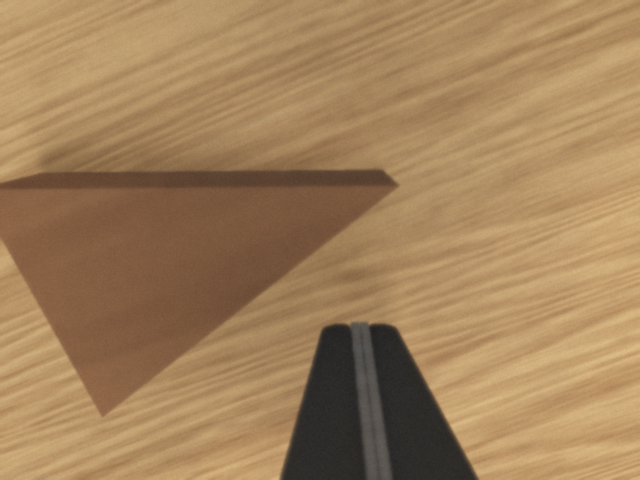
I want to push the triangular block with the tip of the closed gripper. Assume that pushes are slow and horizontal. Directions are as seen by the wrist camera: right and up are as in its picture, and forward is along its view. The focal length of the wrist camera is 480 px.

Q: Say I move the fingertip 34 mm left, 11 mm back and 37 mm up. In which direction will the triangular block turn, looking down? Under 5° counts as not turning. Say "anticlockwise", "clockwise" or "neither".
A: anticlockwise
